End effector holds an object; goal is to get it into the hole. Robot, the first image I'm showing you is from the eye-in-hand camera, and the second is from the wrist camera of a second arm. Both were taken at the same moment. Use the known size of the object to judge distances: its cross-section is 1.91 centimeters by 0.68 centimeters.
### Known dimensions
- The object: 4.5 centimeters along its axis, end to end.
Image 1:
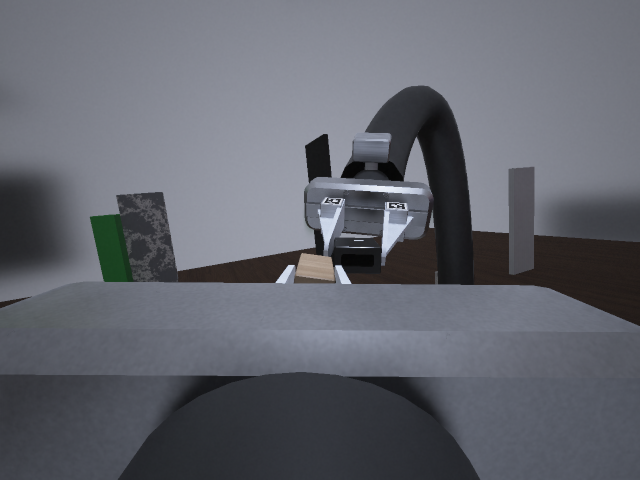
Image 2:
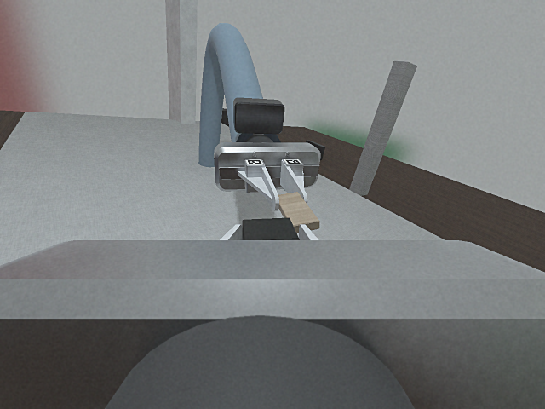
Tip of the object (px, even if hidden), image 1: (315, 260)
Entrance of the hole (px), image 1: (357, 260)
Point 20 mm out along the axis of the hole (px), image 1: (360, 269)
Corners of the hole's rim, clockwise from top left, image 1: (341, 253), (374, 254), (373, 267), (341, 266)
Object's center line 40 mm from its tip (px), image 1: (314, 280)
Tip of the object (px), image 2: (305, 227)
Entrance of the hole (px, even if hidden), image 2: (266, 230)
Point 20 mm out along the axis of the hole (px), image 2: (261, 213)
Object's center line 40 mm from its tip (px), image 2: (288, 199)
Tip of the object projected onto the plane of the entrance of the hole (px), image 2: (306, 228)
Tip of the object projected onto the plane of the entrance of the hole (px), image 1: (315, 259)
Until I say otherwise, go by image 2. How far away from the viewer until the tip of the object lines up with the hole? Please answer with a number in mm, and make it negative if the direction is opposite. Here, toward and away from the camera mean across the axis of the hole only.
-10
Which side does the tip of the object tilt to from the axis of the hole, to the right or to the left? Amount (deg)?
Right, 2.7°
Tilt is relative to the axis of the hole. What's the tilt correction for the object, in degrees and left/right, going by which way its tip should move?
2.7° left
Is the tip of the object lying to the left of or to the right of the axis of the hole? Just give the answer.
Right
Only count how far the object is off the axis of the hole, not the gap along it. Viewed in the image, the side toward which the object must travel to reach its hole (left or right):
Left
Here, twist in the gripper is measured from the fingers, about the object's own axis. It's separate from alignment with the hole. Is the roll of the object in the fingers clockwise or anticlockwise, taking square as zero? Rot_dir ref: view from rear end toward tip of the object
Clockwise
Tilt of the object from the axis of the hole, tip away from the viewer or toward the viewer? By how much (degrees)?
Away, 1.4°
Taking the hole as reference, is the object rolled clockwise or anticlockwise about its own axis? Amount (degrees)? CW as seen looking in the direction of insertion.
Clockwise, 7.5°
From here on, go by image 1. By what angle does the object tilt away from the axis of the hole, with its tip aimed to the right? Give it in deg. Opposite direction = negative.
-3.0
